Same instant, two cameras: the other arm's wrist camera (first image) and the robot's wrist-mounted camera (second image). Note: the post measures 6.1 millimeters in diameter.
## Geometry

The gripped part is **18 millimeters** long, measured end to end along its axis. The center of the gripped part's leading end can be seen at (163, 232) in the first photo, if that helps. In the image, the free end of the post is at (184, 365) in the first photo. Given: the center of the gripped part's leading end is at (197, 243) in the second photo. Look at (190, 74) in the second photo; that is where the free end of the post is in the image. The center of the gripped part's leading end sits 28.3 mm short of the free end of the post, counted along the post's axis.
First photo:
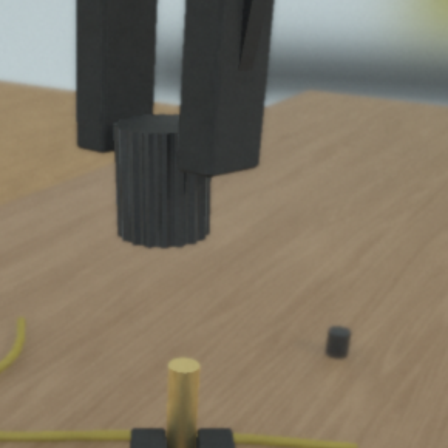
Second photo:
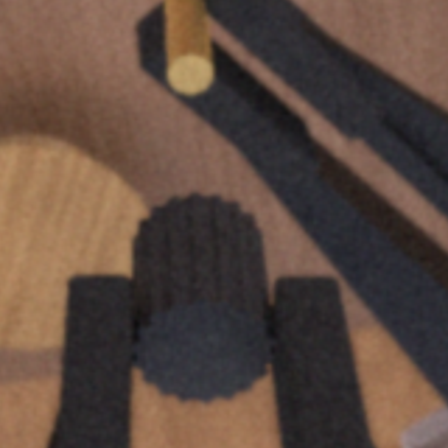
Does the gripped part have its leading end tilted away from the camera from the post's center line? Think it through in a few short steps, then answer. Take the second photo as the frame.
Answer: Leading end at (197, 243)
10 mm back along its center line: (200, 300)
If it were straight, that would be at (200, 297)
The difference has a component of 2.8 px away from the camera
At about 6.73 px/mm, that's 2.8 / 6.73 = 0.4 mm
Its back end leans asin(0.4 / 10) = 2° that way, so its leading end points towards the camera
Answer: no
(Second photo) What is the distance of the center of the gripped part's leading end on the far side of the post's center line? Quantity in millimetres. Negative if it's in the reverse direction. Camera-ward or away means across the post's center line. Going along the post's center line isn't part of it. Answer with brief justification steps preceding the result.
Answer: The second photo: leading end at (197, 243), post at (190, 74)
The first photo: leading end at (163, 232), post at (184, 365)
Let g be the gap along the axis, d the offset away from the second photo's camera, and s the offset to the right in the second photo
s ≈ -0.5 mm
In the second photo it looks 20.5 mm out along the axis: 0.51 g + 0.86 d = 20.5
In the first photo it looks 22.5 mm out along the axis: 0.88 g - 0.38 d - 0.27 s = 22.5
Solving: g = 28.4 mm, d = 7.0 mm
Answer: 7.0
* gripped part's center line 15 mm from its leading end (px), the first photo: (162, 144)
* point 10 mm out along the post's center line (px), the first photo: (185, 318)
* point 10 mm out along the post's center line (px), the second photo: (193, 113)
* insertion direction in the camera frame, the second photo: [-0.01, -0.51, 0.86]
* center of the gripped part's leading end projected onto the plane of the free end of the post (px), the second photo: (189, 117)
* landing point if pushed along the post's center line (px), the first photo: (160, 377)
